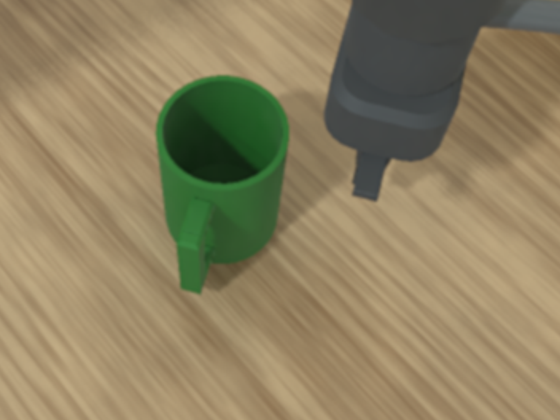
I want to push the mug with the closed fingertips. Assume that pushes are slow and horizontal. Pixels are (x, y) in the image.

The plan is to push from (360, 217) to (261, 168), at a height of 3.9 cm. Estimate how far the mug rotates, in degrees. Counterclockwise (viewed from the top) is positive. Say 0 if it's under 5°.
10
